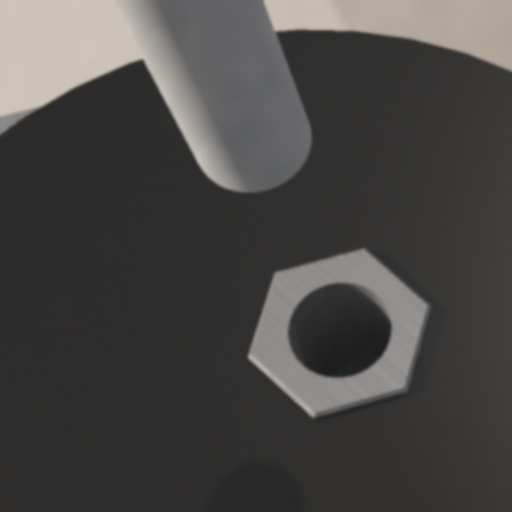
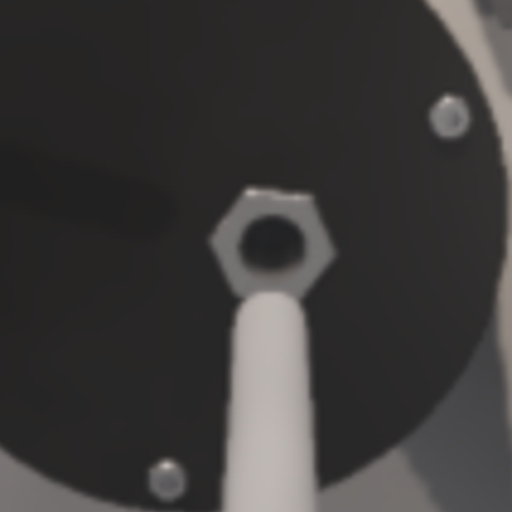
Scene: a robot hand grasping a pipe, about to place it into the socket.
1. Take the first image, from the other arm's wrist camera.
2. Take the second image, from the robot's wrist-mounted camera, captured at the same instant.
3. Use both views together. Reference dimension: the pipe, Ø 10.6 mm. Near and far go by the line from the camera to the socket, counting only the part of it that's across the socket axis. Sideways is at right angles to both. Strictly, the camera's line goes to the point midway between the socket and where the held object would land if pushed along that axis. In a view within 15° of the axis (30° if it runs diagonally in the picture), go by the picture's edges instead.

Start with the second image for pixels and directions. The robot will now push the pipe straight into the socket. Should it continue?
Yes. It's lined up and straight, so slide it straight in.
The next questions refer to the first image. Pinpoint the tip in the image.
(253, 140)
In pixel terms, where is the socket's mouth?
(339, 329)
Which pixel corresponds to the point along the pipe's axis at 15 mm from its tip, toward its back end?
(208, 40)
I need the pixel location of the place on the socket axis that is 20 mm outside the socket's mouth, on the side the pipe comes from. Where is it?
(305, 252)
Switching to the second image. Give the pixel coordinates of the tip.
(270, 325)
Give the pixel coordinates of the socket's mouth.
(272, 248)
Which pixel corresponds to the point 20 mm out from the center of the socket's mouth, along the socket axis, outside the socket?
(272, 281)
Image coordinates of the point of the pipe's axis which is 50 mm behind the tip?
(270, 456)
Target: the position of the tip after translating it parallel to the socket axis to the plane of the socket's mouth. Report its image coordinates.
(270, 248)
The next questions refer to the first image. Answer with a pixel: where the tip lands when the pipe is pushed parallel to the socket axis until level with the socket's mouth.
(339, 332)
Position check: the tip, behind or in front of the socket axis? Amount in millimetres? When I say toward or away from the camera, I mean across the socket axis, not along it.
in front, 0.3 mm
